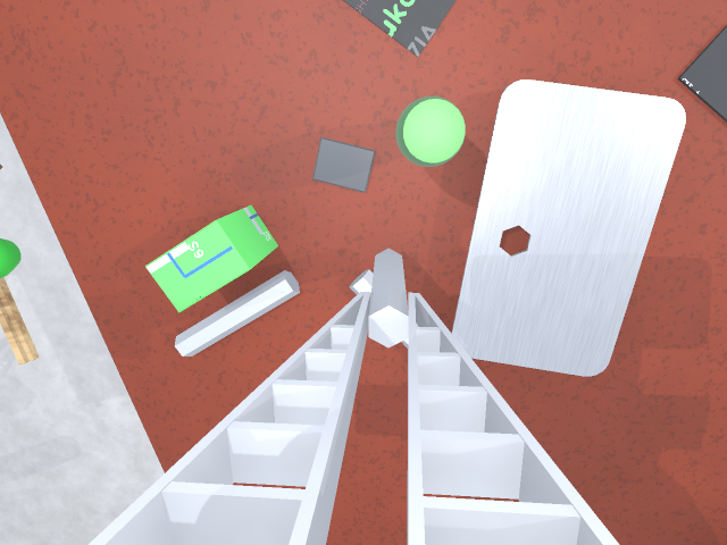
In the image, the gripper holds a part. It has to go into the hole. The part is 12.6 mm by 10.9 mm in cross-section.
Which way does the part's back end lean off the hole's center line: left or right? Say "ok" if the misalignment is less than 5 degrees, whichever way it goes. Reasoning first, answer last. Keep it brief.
Tip at (388, 262)
50 mm back along its center line: (388, 306)
If it were straight, that would be at (381, 305)
The difference has a component of 6.8 px right
At about 3.27 px/mm, that's 6.8 / 3.27 = 2.1 mm
Its back end leans asin(2.1 / 50) = 2° that way, so its tip points left
Answer: ok
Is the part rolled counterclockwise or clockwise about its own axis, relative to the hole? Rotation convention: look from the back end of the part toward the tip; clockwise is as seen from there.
counterclockwise
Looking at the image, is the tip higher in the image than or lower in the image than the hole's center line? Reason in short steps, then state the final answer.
Tip at (388, 262), hole at (515, 241)
Gap along the axis ≈ 4.6 mm
Pushed straight in, it lands at (389, 260)
Its miss has a component of 21.8 px toward the bottom of the picture
Scale that way ≈ 2.37 px/mm
Offset = 21.8 / 2.37 = 9.2 mm
Answer: lower
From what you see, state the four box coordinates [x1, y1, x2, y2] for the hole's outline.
[499, 225, 530, 255]
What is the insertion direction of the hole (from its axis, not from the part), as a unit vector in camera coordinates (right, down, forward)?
[0.09, -0.28, 0.96]
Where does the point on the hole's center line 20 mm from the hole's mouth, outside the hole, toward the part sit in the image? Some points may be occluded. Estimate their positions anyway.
(527, 252)
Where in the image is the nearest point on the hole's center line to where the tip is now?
(517, 243)
